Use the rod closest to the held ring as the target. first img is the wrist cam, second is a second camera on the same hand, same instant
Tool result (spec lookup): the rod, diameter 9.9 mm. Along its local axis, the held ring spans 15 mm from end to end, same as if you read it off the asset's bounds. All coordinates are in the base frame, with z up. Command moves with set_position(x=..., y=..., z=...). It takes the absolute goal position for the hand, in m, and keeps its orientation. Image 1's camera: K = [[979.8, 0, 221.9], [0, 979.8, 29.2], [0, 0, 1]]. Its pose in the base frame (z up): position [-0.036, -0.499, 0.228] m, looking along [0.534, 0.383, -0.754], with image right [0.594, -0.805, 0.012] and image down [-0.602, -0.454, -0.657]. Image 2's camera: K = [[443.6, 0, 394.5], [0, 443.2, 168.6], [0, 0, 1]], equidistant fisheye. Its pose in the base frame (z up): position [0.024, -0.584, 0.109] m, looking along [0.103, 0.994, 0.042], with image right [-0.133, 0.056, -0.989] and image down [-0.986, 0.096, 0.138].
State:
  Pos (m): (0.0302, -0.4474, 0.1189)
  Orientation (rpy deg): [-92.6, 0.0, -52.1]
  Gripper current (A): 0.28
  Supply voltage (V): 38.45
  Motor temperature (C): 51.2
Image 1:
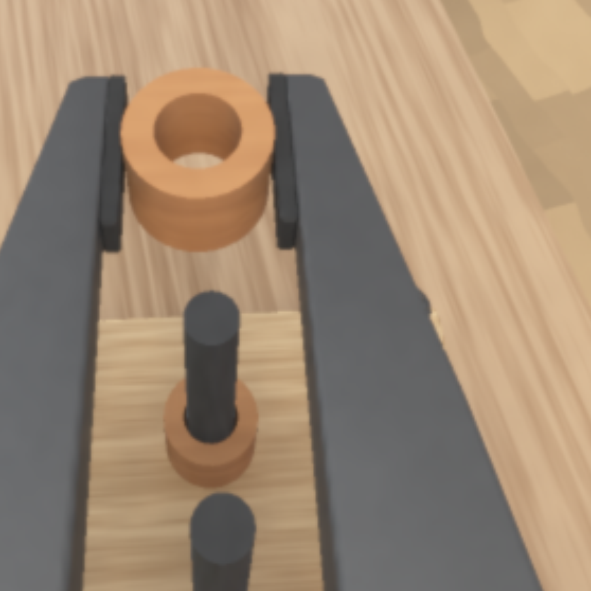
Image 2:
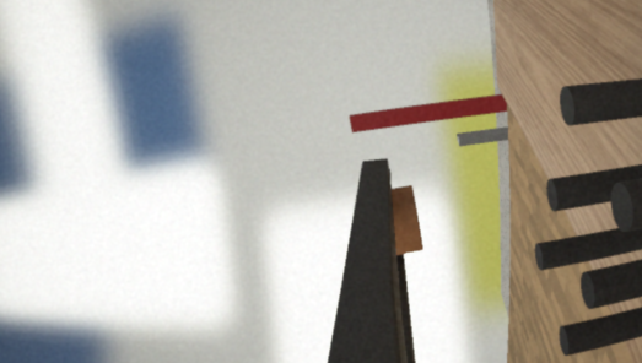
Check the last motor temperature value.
51.2 C
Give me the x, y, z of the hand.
(0.0302, -0.4474, 0.1189)
